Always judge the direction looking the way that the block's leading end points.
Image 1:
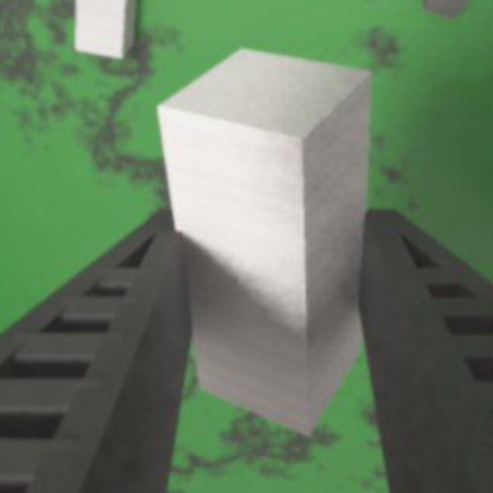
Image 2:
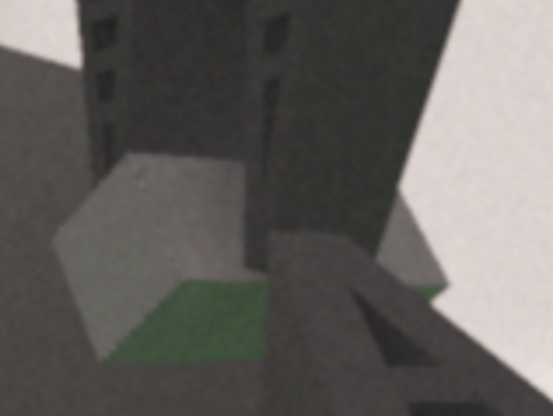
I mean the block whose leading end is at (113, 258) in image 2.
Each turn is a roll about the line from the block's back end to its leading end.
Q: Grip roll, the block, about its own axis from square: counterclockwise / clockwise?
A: Clockwise
